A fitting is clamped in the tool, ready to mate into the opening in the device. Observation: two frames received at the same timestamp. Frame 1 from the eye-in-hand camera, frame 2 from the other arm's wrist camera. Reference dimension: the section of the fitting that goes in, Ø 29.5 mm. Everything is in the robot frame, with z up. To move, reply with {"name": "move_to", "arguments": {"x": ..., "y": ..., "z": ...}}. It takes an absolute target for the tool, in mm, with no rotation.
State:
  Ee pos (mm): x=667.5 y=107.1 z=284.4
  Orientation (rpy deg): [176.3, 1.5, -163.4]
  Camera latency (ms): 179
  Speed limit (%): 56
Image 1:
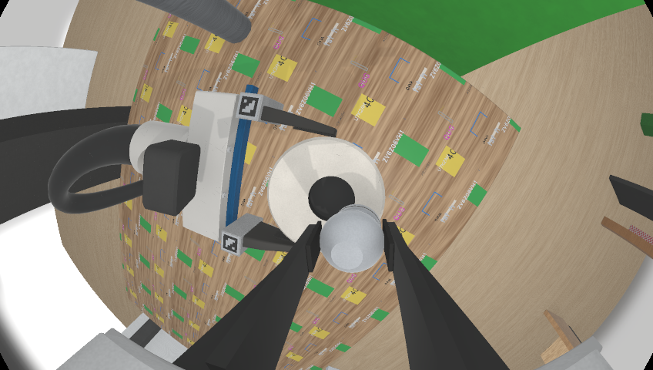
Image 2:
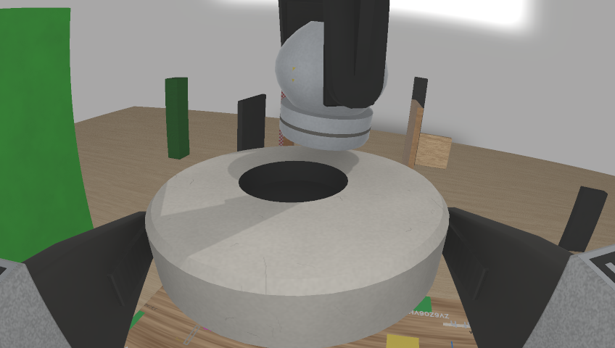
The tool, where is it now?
x=667.5 y=107.1 z=284.4
